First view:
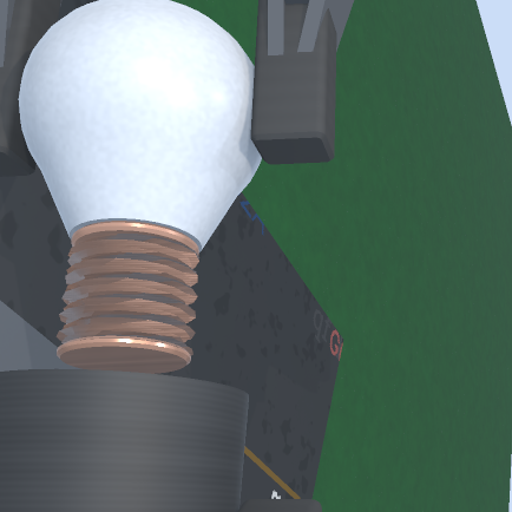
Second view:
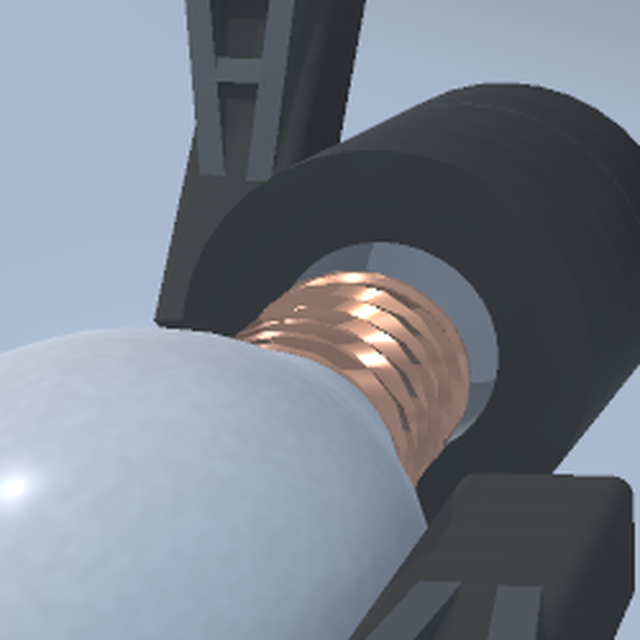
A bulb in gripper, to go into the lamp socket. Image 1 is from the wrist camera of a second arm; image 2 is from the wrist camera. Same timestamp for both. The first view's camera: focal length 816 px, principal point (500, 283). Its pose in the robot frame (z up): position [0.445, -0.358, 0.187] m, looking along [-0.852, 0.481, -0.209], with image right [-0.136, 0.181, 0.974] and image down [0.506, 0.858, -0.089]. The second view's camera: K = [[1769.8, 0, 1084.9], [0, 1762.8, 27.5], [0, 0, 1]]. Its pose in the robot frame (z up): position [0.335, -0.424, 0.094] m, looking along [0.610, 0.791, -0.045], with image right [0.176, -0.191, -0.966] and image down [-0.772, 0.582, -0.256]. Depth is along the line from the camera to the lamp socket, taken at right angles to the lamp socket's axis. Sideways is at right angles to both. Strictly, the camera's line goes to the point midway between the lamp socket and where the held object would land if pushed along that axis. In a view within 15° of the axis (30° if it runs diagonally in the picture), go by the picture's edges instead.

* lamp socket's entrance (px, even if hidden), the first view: (120, 391)
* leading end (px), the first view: (125, 361)
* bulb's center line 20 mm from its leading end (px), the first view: (142, 195)
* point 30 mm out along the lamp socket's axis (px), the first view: (153, 138)
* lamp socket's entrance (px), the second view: (386, 350)
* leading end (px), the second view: (365, 370)
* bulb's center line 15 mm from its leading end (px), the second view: (262, 477)
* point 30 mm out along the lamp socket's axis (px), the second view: (128, 558)
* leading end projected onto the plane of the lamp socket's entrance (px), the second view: (386, 353)
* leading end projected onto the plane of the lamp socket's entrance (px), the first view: (121, 391)

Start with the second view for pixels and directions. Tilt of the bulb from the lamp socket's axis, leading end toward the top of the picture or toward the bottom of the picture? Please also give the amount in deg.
3° up

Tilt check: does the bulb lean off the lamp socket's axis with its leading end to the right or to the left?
left

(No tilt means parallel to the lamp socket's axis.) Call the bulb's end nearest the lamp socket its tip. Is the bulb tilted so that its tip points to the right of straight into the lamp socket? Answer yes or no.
no

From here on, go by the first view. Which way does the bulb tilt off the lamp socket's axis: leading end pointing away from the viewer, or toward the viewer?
toward

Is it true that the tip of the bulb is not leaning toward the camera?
No

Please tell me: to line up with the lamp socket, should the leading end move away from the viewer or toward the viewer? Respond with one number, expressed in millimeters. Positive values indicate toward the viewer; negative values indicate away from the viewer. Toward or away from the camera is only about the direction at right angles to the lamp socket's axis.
0.1

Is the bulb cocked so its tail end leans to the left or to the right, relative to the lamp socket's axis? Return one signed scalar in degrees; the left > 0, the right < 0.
1

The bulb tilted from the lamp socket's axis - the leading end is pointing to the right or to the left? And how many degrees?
1° right
